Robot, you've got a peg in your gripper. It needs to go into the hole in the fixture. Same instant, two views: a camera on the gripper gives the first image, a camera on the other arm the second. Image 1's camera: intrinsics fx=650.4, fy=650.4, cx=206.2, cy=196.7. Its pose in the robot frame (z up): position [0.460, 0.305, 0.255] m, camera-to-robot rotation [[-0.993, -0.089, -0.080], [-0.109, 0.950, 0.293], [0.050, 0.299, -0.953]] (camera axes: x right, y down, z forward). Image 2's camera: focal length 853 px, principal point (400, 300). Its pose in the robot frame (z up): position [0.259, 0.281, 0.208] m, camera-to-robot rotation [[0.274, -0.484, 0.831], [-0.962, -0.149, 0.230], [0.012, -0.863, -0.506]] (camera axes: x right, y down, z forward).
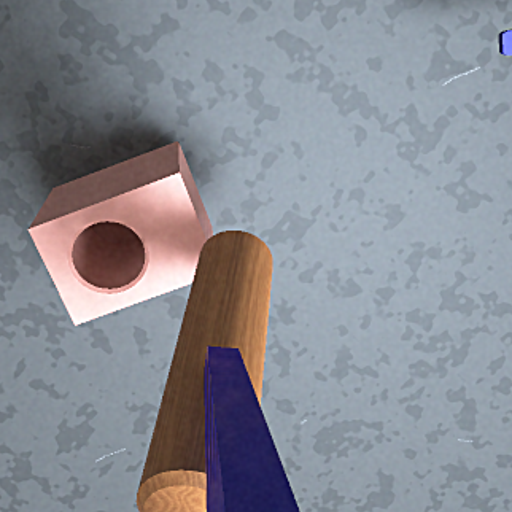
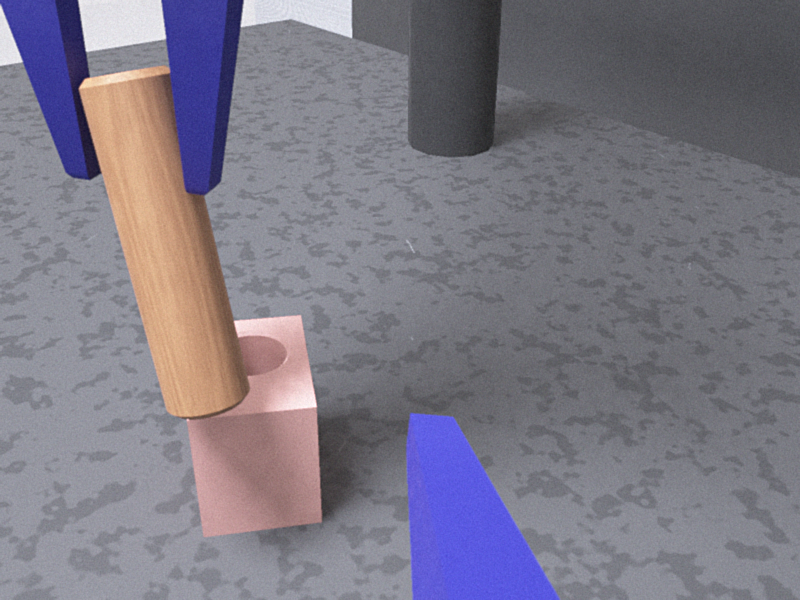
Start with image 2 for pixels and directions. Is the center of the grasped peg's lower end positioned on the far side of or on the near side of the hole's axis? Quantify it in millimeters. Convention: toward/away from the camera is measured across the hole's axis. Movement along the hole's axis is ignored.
Near side, 41 mm
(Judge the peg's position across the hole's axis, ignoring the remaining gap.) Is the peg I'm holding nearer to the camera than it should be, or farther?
It's nearer than it should be.
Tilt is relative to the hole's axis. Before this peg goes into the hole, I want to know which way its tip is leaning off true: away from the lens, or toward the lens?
Toward the lens
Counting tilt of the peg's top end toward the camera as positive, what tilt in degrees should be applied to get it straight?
14.9°
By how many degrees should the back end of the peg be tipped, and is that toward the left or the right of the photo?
7.0°, toward the right.
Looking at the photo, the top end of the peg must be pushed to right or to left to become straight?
right
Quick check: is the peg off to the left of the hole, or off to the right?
It's off to the left.
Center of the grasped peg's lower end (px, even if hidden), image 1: (236, 257)
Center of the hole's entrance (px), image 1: (108, 257)
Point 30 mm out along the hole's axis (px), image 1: (98, 296)
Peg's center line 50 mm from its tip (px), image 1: (217, 367)
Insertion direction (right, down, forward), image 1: [-0.05, -0.30, 0.95]
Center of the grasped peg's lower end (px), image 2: (210, 403)
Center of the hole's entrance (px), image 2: (249, 352)
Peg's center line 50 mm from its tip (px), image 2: (167, 234)
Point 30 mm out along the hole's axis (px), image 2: (241, 273)
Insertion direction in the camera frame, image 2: [-0.01, 0.86, 0.51]
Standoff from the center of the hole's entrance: 11 mm
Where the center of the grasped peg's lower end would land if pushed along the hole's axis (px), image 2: (214, 434)
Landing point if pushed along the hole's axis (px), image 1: (233, 245)
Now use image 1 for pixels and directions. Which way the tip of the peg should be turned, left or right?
It should be turned to the left.
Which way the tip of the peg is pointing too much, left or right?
It points too much to the right.
